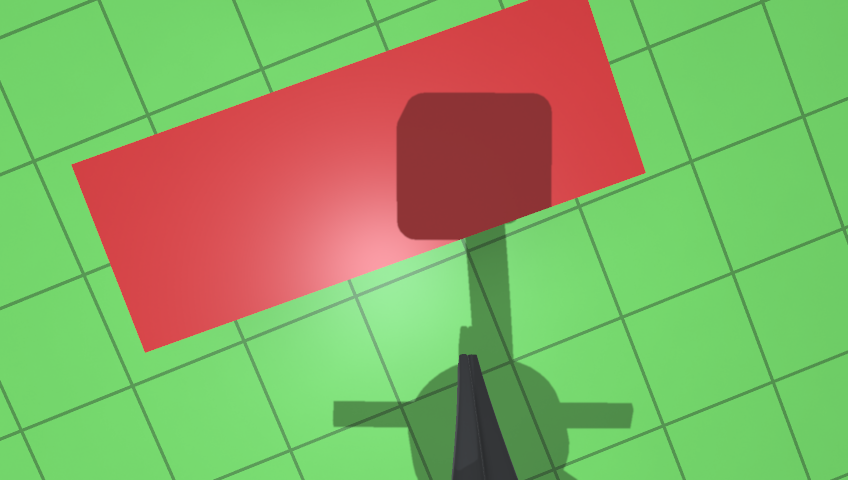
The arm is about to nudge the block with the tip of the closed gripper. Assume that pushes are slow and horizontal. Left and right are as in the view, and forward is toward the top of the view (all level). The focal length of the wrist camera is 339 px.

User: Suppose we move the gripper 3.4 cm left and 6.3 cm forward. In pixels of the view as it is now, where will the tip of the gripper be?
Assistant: (372, 185)

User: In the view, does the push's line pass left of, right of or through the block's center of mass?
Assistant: Through it

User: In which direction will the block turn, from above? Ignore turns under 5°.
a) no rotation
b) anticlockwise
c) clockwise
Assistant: a

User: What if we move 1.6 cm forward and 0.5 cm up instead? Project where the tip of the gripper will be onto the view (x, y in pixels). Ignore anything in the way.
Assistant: (468, 320)

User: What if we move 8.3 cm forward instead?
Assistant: (467, 127)

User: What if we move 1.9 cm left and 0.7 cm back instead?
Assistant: (415, 380)

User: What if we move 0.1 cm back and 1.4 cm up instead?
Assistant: (472, 381)

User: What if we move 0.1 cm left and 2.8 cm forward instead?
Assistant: (465, 282)
